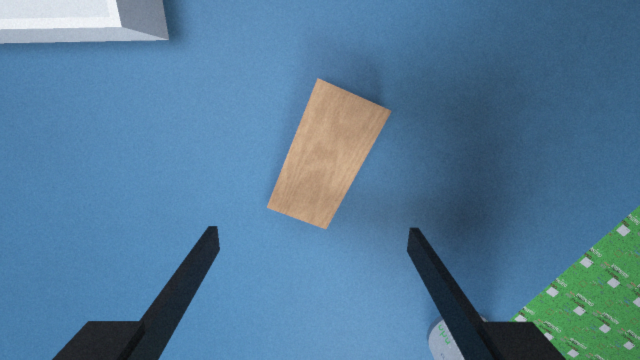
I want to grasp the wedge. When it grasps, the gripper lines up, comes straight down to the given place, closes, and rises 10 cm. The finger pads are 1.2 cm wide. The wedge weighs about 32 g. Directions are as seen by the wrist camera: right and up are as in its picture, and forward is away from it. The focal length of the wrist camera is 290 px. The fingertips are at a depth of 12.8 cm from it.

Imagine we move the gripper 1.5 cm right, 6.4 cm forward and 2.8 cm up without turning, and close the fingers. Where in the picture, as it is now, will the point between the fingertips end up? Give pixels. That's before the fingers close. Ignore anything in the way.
(339, 176)

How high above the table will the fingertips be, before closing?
0.7 cm

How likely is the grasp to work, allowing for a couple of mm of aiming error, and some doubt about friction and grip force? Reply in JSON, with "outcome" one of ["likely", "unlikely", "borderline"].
{"outcome": "borderline"}

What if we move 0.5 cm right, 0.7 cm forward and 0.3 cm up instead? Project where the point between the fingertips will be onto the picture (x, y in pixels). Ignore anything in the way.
(326, 228)

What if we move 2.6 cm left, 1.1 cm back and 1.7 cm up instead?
(248, 202)

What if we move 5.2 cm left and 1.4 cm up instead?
(195, 205)

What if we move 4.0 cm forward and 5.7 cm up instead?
(315, 126)
